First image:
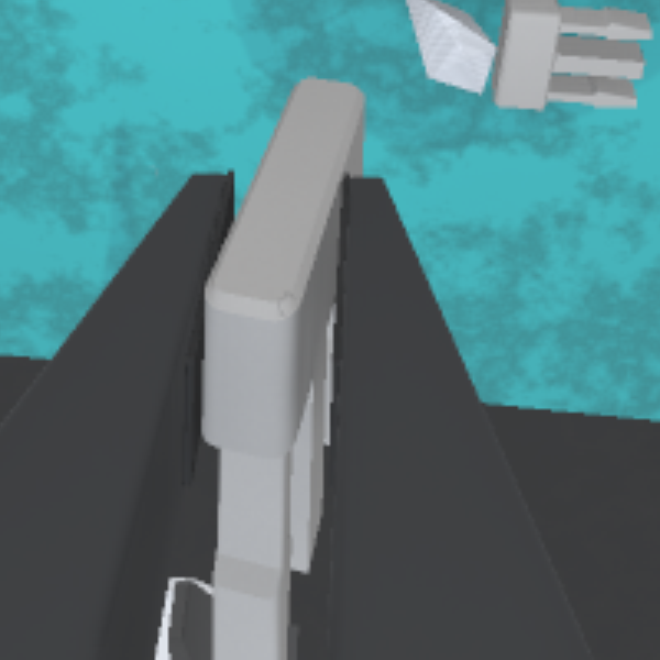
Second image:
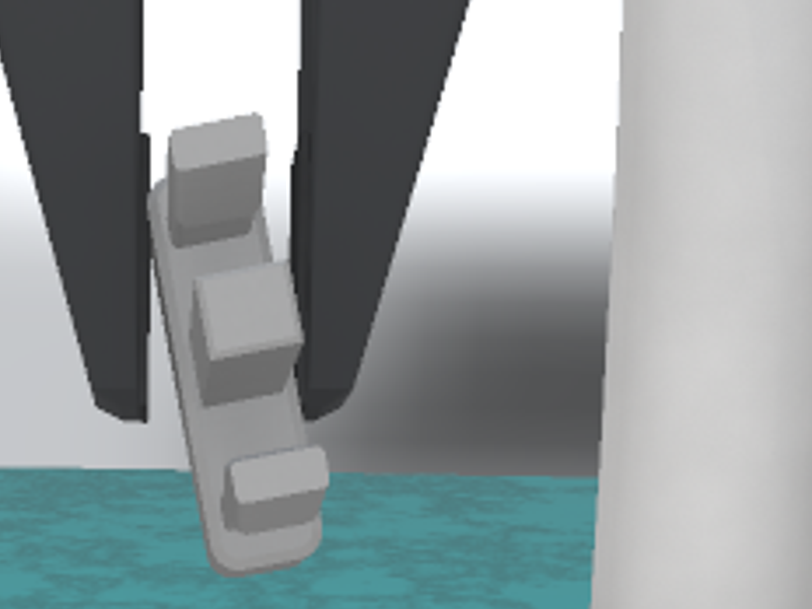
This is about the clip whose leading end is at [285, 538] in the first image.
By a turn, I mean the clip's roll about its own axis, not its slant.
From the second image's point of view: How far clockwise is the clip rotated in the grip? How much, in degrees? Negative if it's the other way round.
-11
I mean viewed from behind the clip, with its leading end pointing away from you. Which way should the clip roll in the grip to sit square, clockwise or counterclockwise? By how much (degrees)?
Counterclockwise, 11 degrees
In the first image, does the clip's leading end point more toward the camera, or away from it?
Away
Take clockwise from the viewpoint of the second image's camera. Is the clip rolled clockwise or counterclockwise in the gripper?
Counterclockwise
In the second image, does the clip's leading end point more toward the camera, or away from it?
Toward
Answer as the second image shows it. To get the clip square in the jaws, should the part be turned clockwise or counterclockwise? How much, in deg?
Clockwise, 11 degrees
